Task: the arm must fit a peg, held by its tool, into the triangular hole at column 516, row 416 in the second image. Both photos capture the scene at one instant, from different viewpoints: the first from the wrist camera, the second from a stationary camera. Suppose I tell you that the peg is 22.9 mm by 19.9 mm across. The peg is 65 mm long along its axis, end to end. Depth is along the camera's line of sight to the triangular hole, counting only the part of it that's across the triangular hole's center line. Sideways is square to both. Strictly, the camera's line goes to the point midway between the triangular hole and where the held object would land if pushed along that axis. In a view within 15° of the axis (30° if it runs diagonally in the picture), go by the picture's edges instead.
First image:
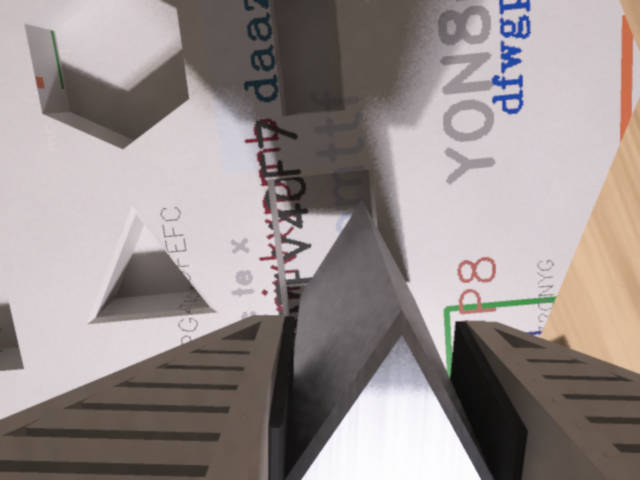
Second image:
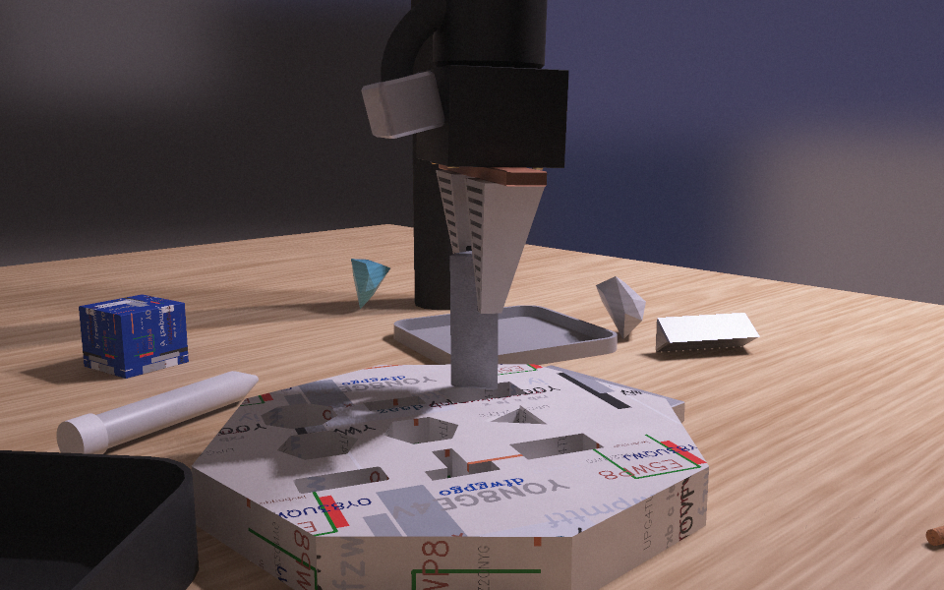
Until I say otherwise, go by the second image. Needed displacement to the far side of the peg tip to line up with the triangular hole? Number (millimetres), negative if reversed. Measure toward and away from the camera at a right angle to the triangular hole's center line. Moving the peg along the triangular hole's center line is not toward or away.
-40
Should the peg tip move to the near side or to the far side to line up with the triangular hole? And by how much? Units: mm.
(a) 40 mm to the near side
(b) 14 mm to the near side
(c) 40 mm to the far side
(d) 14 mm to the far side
a
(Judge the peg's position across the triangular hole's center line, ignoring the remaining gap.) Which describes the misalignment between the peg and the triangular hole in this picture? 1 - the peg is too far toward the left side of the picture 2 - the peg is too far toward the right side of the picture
1
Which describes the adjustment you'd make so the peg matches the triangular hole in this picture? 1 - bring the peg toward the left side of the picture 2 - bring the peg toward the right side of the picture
2
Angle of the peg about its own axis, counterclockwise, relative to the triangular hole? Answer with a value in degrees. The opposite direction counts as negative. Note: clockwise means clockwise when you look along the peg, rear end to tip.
-7.2
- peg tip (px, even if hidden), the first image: (358, 263)
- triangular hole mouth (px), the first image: (145, 281)
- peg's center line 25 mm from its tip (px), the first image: (367, 305)
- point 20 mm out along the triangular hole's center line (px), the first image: (112, 316)
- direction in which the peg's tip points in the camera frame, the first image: [0.01, -0.23, 0.97]
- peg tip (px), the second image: (477, 384)
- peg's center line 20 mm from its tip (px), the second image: (477, 344)
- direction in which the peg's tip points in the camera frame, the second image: [0.00, 0.98, 0.20]
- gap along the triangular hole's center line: 2 mm
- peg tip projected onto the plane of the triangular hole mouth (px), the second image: (477, 388)
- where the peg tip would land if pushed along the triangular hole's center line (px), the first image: (358, 261)
